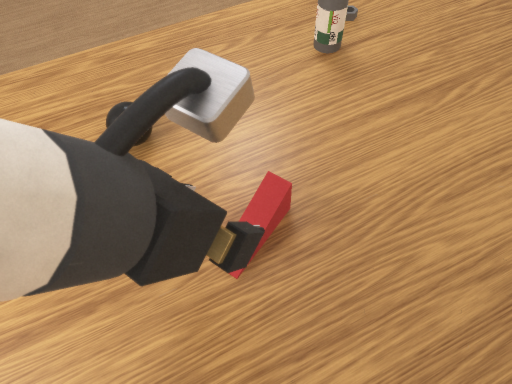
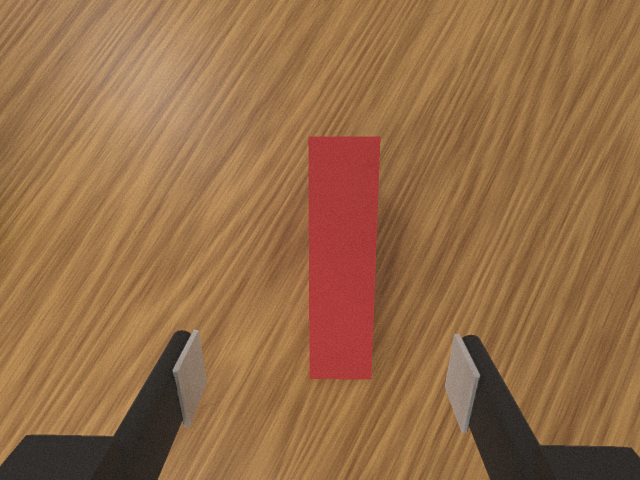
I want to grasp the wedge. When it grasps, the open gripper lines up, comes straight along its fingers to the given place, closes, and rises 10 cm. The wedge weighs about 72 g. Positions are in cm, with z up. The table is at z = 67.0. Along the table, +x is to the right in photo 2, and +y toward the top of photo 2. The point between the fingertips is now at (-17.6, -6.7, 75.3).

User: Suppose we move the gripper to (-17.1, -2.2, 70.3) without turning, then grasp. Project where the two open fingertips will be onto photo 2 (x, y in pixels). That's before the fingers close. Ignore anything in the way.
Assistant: (257, 236) and (417, 238)

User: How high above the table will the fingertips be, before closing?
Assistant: 3.3 cm

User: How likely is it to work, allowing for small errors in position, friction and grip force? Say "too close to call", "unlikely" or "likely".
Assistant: too close to call

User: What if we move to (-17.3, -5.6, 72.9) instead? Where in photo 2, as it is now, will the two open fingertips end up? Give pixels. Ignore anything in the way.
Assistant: (235, 316) and (433, 319)

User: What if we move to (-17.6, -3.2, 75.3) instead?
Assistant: (210, 236) and (441, 238)
